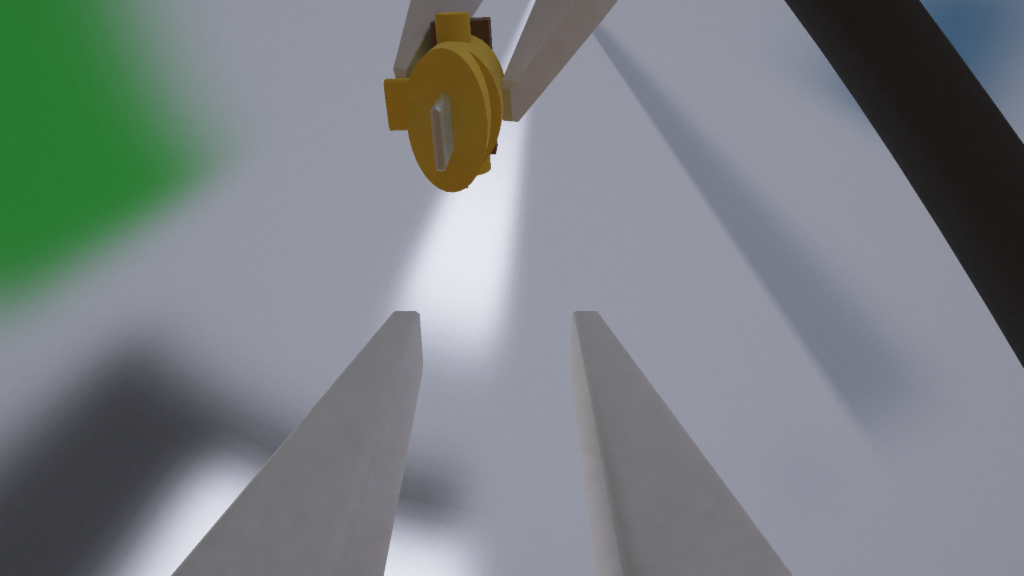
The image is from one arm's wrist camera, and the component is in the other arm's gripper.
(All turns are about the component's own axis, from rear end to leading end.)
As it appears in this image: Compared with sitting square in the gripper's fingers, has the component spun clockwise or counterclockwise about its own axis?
Counterclockwise
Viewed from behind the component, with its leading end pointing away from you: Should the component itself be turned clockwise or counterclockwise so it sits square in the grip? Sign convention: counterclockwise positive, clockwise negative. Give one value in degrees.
6
